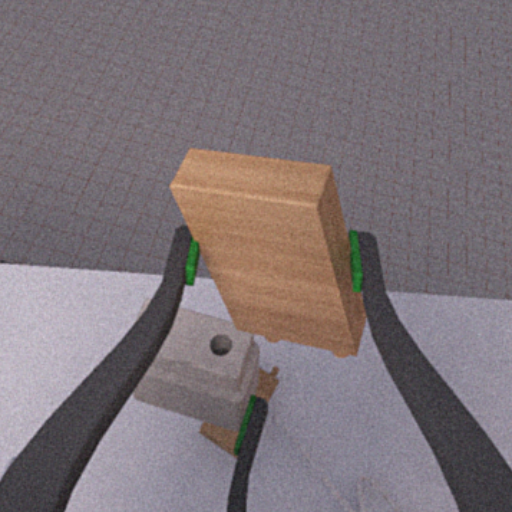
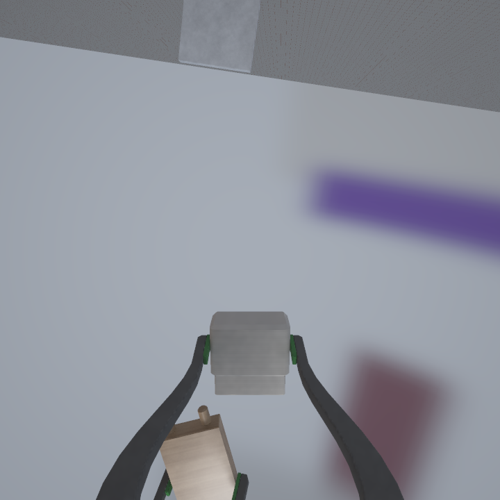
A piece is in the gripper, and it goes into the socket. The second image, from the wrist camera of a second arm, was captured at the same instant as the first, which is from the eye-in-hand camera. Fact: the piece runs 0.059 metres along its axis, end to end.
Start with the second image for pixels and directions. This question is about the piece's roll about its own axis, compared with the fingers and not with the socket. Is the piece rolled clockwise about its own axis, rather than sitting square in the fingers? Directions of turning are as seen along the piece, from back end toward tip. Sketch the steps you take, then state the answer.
Across its tip, its midline runs from (161, 417) to (206, 406)
Square in the fingers, that would run from (164, 412) to (205, 411)
So it's rolled about 17° clockwise
Final answer: yes

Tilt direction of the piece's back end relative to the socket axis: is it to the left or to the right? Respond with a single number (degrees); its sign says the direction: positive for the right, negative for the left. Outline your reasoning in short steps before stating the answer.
Tip at (184, 412)
30 mm back along its center line: (202, 467)
If it were straight, that would be at (187, 468)
The difference has a component of 15.3 px to the right
At about 2.2 px/mm, that's 15.3 / 2.2 = 7.0 mm
Its back end leans asin(7.0 / 30) = 13° that way, so its tip points to the left
Final answer: 13

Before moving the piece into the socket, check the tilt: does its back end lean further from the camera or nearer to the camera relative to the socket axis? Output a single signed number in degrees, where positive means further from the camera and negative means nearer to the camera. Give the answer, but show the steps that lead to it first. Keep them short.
Tip at (184, 412)
30 mm back along its center line: (202, 467)
If it were straight, that would be at (187, 468)
The difference has a component of 1.8 px nearer to the camera
At about 1.79 px/mm, that's 1.8 / 1.79 = 1.0 mm
Its back end leans asin(1.0 / 30) = 2° that way, so its tip points further from the camera
Final answer: -2

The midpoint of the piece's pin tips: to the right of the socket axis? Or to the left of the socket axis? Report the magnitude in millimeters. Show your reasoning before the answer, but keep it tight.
Tip at (184, 412), socket at (250, 386)
Gap along the axis ≈ 13.2 mm
Pushed straight in, it lands at (183, 385)
Its miss has a component of 66.8 px to the left
Scale that way ≈ 2.32 px/mm
Offset = 66.8 / 2.32 = 28.8 mm
Final answer: left, 28.8 mm

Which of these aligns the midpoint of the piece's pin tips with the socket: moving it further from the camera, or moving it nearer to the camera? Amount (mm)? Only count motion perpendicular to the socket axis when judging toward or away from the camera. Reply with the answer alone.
nearer, 3.7 mm

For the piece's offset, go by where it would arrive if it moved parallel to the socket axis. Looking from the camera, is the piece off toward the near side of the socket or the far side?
Far side
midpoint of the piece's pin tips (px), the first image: (307, 342)
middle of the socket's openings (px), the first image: (189, 335)
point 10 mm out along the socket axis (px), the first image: (187, 316)
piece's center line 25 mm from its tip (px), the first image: (286, 281)
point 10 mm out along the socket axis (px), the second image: (250, 406)
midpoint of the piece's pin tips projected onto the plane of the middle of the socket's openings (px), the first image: (304, 367)

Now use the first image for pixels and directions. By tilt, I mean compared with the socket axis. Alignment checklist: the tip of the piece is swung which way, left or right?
right

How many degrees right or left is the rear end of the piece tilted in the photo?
13° left.
